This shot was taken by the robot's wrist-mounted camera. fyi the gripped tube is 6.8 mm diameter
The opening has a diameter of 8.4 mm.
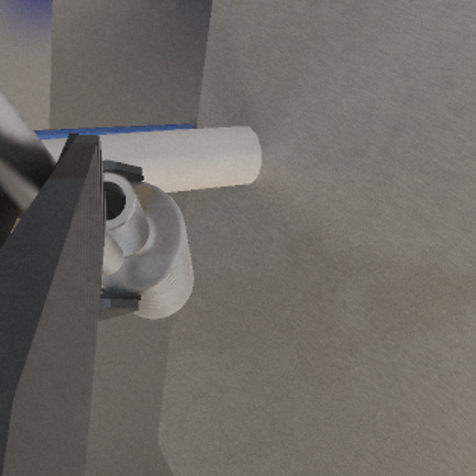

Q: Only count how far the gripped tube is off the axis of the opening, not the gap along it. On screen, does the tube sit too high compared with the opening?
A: No
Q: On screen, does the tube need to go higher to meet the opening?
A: Yes
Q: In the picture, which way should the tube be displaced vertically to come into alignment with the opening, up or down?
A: Up
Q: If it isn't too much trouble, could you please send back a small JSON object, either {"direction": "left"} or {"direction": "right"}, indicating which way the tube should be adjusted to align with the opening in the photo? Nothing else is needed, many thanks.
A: {"direction": "left"}
